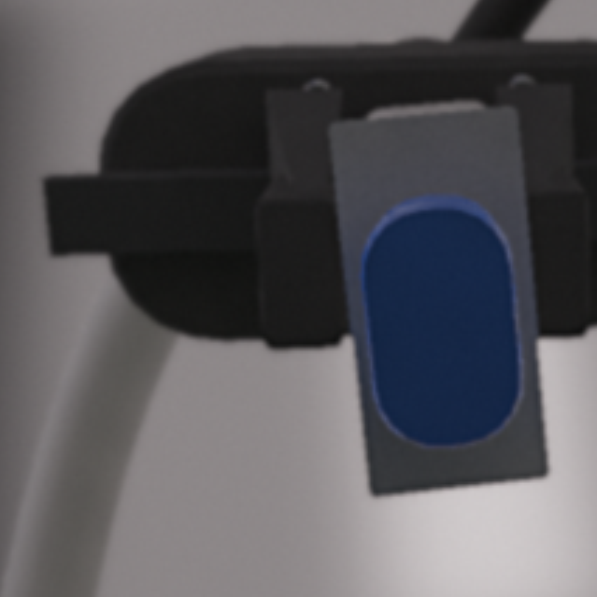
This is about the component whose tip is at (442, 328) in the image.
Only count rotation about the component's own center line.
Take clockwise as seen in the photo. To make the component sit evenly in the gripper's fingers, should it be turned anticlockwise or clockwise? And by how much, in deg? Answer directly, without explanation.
clockwise, 3.8°

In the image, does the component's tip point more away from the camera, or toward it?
toward
